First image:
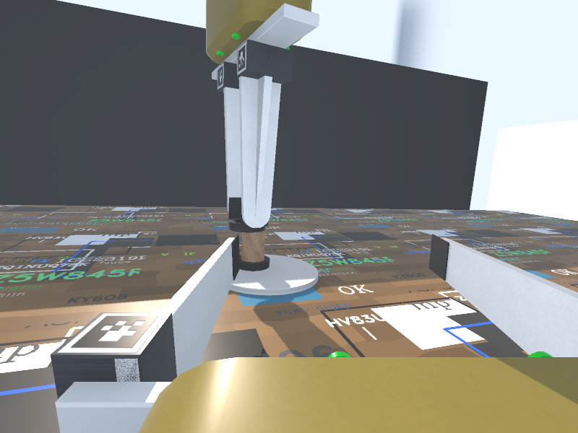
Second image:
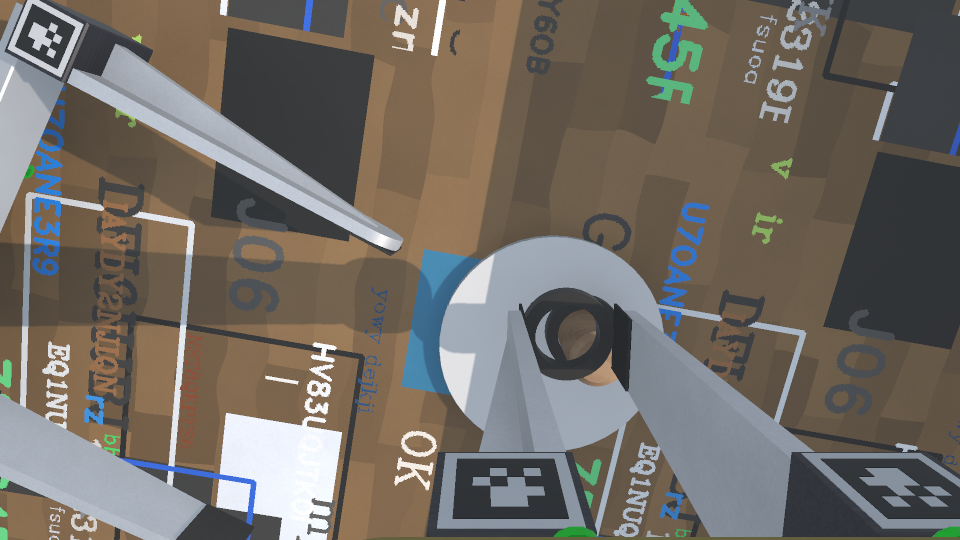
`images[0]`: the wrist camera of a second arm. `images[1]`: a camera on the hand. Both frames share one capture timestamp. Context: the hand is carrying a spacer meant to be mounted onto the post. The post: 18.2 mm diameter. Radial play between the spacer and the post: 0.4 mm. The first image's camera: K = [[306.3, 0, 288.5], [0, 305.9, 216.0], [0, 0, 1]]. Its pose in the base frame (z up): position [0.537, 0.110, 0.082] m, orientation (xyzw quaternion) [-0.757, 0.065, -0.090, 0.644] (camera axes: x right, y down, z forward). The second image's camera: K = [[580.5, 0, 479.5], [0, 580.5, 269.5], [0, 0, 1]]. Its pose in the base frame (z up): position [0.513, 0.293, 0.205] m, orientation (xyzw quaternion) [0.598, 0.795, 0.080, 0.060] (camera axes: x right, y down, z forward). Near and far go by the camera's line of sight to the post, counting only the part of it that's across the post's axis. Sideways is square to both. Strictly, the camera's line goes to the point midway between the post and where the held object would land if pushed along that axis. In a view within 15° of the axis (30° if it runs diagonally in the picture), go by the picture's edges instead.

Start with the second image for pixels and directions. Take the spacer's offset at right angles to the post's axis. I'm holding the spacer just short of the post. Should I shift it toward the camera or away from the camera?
I should shift it away from the camera.
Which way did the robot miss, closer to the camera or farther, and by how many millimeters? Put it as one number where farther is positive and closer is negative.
-14 mm
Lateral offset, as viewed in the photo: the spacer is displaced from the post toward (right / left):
Left
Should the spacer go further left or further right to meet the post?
right
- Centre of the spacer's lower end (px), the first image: (247, 228)
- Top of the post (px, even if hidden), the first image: (254, 227)
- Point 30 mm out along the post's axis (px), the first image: (255, 188)
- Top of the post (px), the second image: (599, 361)
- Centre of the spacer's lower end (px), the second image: (564, 330)
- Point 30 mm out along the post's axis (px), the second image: (623, 402)
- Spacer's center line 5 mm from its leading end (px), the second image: (567, 336)
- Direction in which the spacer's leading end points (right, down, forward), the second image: [0.00, -0.20, 0.98]
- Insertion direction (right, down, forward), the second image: [0.00, -0.20, 0.98]
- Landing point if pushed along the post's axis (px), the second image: (564, 329)
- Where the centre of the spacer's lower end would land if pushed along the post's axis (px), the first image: (247, 230)
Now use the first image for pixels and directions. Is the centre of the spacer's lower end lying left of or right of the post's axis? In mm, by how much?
Left, 5 mm
